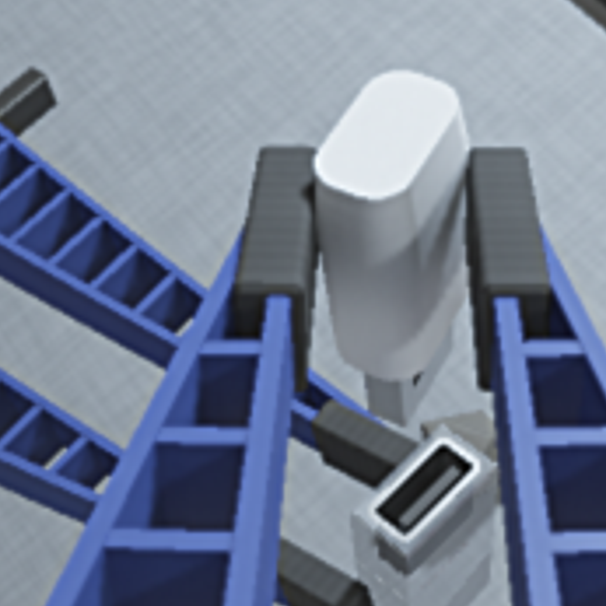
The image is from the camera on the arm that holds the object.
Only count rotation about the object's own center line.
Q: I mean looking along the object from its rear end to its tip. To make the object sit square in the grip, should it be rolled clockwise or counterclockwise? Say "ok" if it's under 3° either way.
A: Counterclockwise

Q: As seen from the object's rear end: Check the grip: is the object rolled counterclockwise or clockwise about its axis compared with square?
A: Clockwise

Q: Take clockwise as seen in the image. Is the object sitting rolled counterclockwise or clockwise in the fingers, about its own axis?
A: Clockwise

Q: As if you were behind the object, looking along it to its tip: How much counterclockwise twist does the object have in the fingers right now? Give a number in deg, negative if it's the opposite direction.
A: -27
